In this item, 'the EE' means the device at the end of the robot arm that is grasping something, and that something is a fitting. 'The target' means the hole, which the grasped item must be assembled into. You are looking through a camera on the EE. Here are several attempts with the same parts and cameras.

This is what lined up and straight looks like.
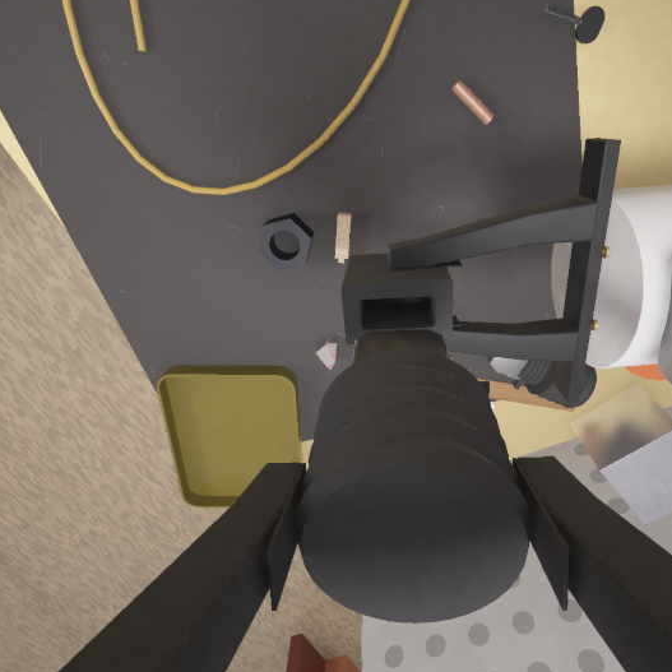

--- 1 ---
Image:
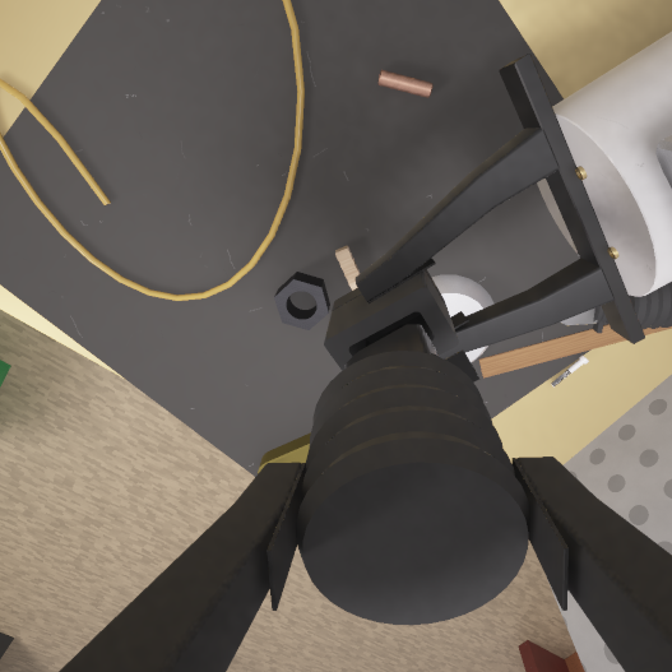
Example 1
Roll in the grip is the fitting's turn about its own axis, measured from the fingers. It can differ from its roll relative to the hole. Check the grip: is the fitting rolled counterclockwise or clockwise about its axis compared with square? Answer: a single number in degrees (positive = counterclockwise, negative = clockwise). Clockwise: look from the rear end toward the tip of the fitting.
28

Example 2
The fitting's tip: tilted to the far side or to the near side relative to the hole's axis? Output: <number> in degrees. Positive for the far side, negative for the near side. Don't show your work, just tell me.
1

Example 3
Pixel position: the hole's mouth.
[391, 343]

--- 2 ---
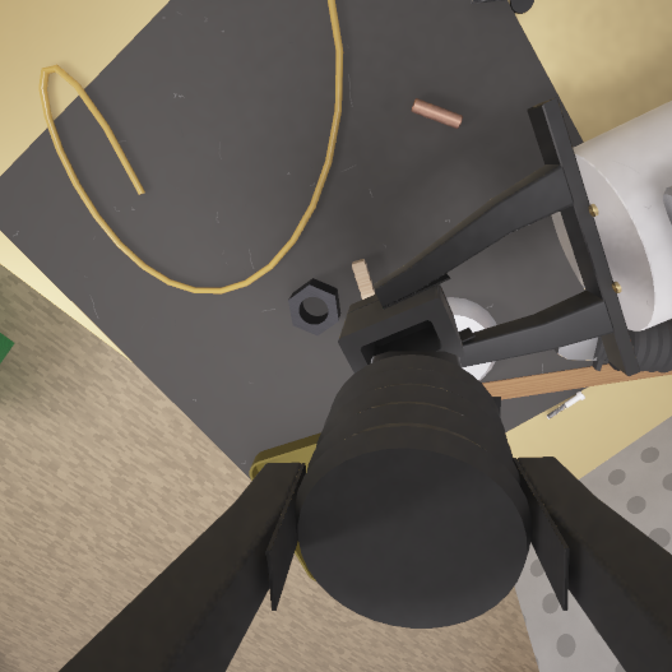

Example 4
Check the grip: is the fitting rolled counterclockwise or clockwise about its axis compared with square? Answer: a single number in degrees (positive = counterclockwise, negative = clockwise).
0

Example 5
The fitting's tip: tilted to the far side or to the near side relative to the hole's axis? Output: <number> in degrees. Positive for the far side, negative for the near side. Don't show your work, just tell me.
4

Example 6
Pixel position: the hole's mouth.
[400, 347]

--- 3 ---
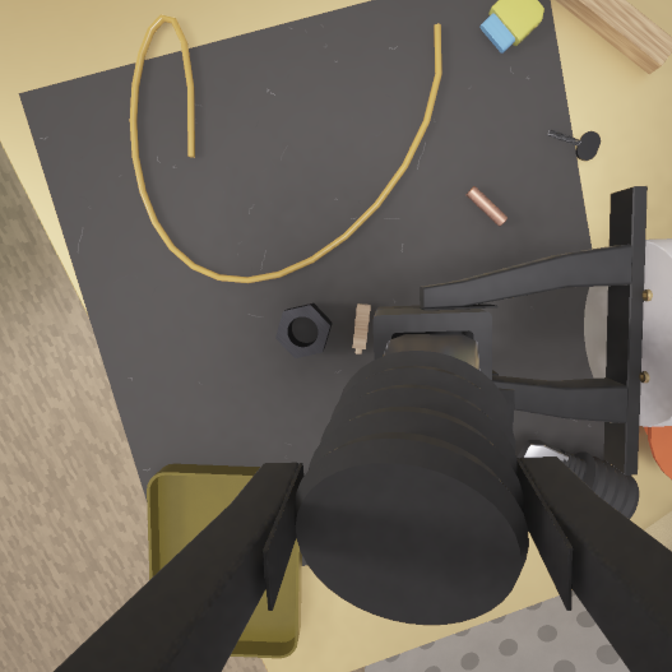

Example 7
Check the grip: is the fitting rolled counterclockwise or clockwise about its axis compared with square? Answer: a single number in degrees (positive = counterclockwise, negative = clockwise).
1

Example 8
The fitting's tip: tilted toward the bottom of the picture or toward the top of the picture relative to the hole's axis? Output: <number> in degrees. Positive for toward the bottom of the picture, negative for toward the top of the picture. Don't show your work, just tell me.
-17

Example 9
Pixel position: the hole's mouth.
[432, 349]

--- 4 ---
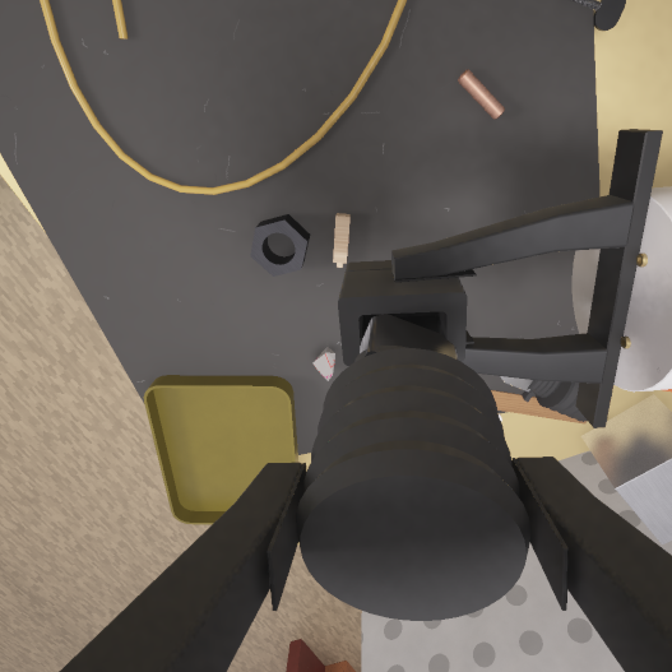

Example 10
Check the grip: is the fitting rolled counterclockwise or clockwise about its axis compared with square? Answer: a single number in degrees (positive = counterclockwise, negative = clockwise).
-25

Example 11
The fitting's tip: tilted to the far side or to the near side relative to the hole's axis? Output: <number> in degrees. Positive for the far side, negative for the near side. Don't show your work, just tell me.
-2

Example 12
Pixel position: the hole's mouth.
[402, 330]

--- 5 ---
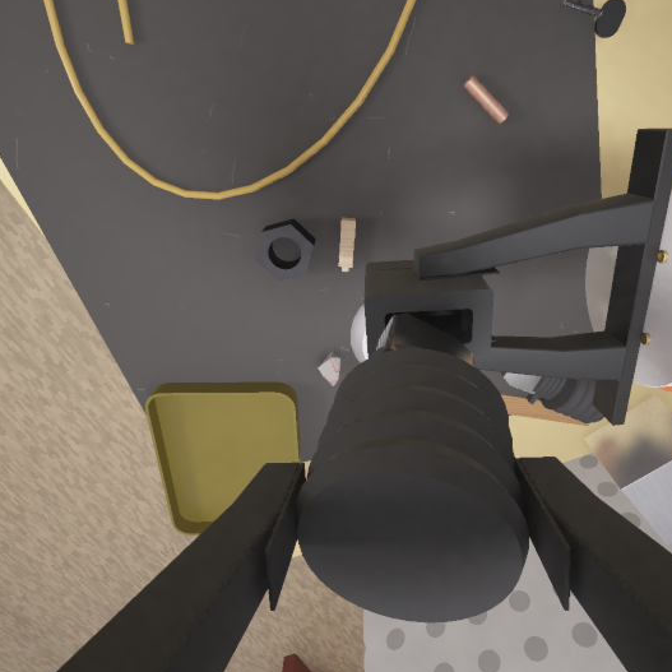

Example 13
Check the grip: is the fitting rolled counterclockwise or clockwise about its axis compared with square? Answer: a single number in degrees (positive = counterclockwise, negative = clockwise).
-29

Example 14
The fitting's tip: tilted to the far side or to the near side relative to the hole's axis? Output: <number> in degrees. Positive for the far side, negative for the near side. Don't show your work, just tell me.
-1

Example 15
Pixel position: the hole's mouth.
[428, 328]

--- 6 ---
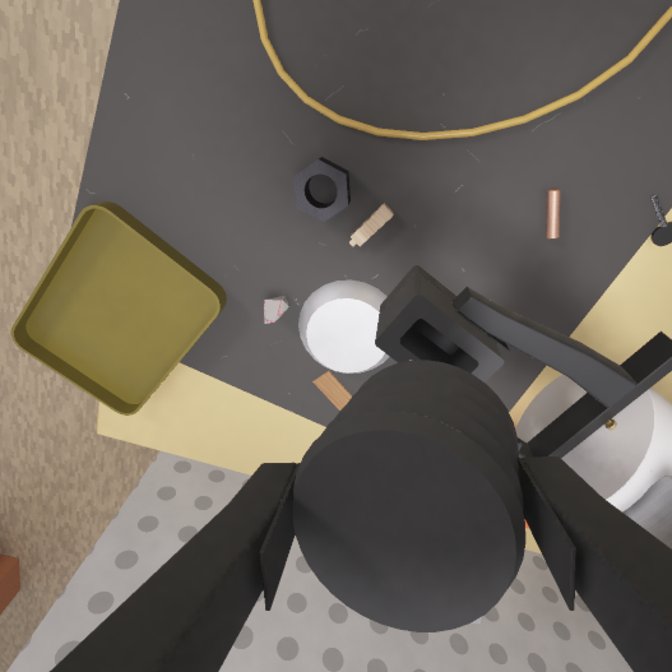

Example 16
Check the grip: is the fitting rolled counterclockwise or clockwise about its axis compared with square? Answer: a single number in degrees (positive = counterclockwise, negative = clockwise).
-22

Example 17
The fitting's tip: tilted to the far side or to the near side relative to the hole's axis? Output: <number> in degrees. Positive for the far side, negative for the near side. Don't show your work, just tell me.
12

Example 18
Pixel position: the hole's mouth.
[439, 352]

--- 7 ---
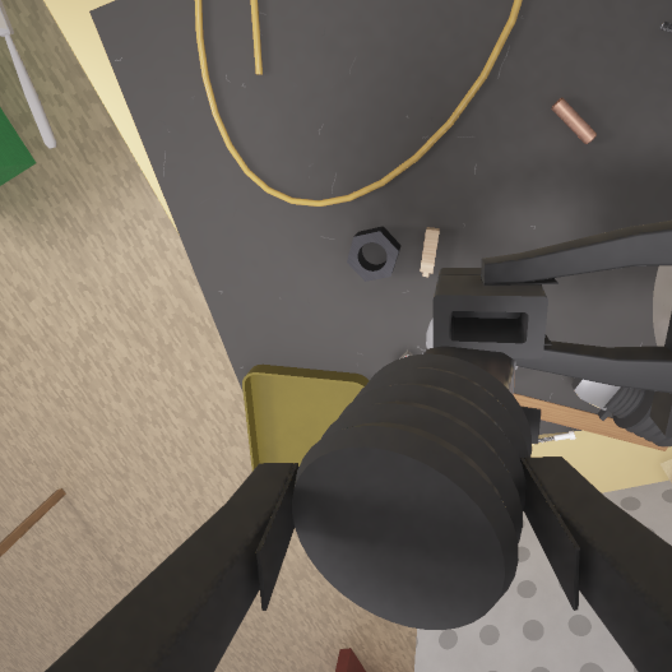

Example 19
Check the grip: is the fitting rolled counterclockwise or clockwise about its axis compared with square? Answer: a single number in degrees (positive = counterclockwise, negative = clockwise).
-1

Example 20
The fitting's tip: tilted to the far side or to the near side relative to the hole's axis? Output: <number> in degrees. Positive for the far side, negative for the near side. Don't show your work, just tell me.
4

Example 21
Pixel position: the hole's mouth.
[487, 327]
